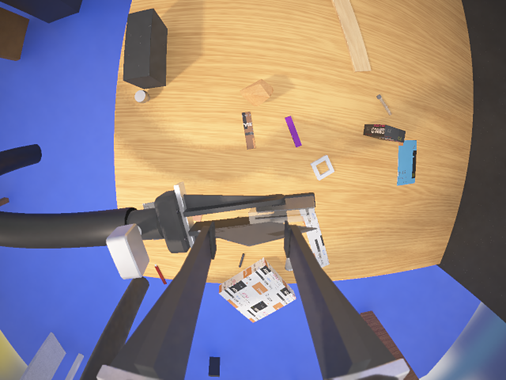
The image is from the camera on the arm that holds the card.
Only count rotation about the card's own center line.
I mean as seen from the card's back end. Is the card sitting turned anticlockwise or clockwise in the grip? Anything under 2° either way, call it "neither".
Clockwise

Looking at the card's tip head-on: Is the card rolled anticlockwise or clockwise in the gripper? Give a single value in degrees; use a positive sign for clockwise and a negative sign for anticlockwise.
-4

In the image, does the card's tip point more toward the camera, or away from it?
Away

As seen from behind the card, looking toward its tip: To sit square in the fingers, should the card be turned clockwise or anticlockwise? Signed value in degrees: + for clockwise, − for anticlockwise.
-4
